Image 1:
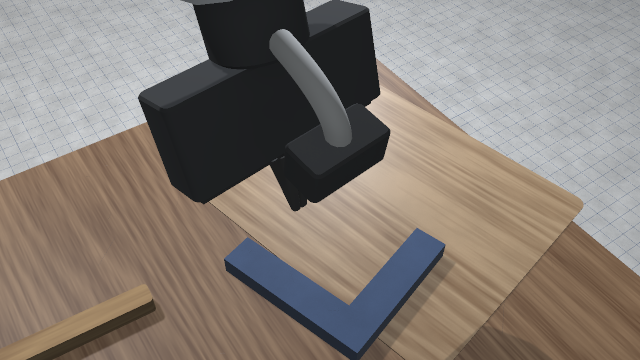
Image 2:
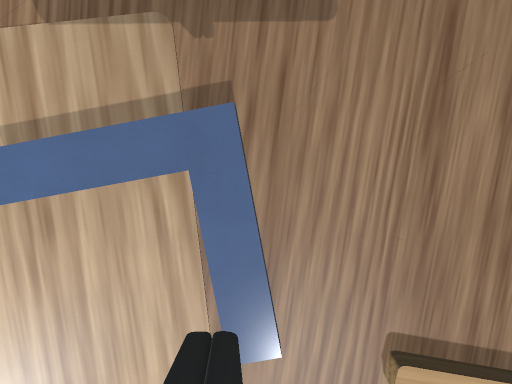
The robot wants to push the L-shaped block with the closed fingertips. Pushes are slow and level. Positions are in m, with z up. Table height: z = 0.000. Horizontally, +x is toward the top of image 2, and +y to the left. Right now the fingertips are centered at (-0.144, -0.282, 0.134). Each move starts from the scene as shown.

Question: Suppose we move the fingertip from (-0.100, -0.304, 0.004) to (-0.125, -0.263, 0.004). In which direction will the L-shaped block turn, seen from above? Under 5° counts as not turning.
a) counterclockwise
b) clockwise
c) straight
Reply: c

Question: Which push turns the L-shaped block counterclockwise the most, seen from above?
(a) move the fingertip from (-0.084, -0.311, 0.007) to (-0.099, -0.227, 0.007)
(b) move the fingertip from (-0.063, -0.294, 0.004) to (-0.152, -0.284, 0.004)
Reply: (a)

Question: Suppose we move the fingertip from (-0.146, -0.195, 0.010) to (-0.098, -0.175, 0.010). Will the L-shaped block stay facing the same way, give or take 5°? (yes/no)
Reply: no

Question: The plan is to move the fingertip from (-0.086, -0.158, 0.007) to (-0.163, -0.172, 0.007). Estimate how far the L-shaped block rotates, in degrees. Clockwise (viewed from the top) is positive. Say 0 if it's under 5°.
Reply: -33

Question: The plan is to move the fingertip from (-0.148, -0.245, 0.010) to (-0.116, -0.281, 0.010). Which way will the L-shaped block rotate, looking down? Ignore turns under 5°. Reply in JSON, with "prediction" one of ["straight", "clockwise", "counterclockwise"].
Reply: {"prediction": "counterclockwise"}

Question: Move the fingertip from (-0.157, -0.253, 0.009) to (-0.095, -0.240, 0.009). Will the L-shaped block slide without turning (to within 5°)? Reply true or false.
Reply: true
